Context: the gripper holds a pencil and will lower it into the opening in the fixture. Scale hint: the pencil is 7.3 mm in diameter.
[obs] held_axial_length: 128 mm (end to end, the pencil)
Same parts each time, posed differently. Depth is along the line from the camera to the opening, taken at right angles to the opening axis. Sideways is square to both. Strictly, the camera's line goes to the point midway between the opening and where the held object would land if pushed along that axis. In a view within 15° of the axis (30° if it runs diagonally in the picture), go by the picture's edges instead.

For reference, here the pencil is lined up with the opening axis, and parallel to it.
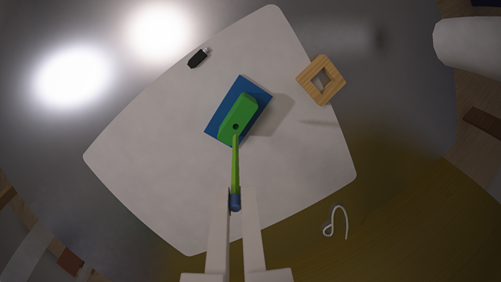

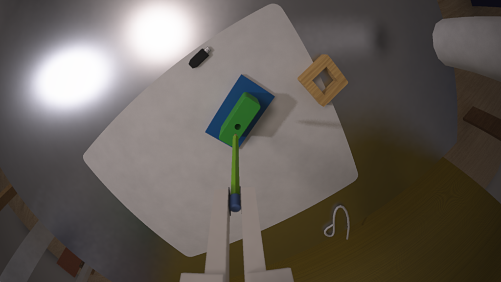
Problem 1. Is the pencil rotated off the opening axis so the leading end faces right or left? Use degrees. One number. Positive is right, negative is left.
0

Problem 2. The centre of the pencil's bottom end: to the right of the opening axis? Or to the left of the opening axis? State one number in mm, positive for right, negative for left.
-2.6

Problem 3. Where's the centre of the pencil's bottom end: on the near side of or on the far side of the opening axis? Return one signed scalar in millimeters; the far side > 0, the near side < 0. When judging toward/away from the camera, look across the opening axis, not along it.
0.6
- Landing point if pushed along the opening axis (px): (235, 127)

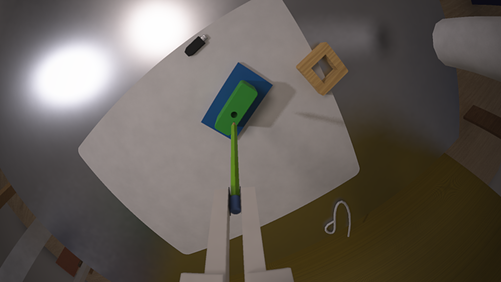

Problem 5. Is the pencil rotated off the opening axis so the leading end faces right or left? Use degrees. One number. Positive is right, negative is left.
-1

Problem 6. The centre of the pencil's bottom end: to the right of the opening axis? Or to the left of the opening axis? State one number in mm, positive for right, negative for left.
0.3

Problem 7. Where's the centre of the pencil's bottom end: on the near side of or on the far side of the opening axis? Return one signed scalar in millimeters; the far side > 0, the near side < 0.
2.8
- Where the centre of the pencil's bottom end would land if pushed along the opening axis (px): (234, 116)

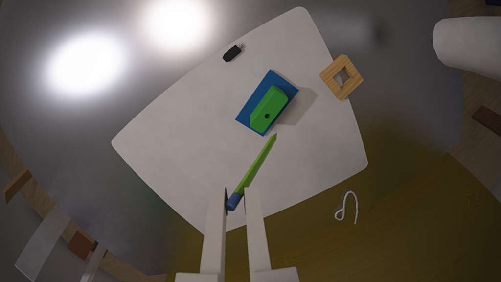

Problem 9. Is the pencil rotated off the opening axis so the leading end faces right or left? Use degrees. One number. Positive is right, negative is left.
19

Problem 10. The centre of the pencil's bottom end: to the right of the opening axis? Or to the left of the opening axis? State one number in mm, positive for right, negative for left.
5.6

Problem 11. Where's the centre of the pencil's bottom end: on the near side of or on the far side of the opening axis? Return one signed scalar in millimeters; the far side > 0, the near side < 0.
-2.7
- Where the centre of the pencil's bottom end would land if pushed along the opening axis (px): (270, 113)

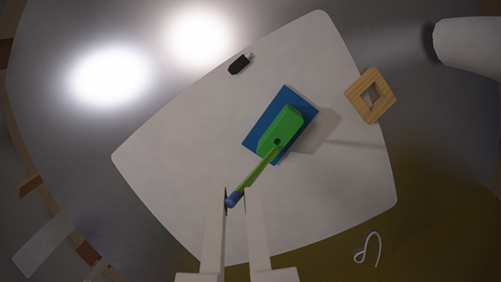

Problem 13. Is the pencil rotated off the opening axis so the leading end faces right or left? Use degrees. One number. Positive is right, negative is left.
14

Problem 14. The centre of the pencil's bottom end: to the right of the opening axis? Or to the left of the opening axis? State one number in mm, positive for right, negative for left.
0.0

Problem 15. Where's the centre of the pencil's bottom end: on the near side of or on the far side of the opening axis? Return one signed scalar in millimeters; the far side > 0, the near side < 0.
6.1
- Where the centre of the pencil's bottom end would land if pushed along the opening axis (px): (277, 146)

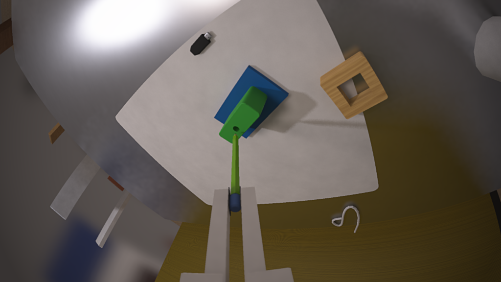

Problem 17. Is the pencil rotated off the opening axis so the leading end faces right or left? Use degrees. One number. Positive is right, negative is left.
-9

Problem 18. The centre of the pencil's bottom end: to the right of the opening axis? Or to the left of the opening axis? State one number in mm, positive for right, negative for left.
1.9

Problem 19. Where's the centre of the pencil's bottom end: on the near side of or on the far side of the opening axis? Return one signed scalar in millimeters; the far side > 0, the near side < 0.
3.5
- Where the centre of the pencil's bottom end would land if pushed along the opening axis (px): (236, 131)
